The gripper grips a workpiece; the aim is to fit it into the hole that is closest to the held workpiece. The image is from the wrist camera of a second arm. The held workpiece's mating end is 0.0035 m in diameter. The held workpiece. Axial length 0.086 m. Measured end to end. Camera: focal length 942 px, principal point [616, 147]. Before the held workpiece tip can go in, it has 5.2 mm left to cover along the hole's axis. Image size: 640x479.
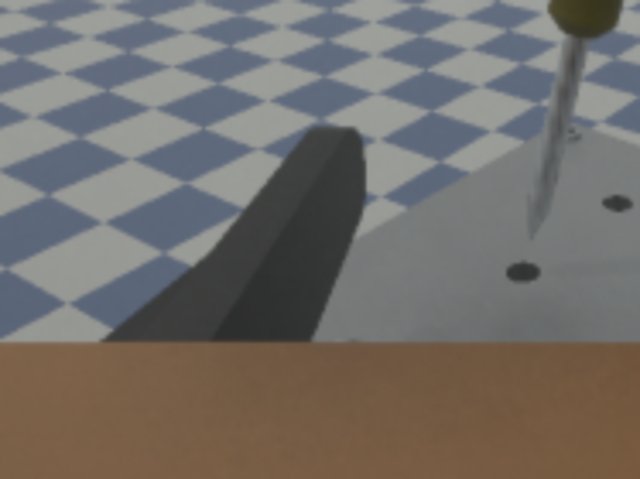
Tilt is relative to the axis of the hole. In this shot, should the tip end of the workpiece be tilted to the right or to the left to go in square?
It should be tilted to the right.
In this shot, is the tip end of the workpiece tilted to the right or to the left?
It's tilted to the left.
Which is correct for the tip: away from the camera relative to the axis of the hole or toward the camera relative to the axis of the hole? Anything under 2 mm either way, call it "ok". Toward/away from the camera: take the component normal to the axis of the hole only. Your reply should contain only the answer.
ok
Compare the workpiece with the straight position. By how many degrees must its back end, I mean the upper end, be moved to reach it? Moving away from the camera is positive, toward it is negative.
-6.7°
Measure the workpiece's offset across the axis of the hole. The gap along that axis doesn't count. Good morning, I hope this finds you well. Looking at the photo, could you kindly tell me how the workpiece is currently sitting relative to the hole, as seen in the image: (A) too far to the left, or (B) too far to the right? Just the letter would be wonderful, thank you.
B
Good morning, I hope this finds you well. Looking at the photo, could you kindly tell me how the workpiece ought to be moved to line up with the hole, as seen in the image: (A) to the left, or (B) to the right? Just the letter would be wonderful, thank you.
A
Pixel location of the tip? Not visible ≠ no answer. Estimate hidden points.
[530, 240]
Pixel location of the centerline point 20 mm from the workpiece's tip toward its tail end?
[561, 108]
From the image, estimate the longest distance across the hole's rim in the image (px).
35
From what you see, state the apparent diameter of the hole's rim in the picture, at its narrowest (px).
20
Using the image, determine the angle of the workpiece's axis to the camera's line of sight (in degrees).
64.1
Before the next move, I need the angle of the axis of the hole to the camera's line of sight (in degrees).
54.8
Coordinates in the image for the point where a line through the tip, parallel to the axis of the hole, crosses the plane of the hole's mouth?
[530, 270]
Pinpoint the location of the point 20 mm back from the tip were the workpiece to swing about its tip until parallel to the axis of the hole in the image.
[528, 112]
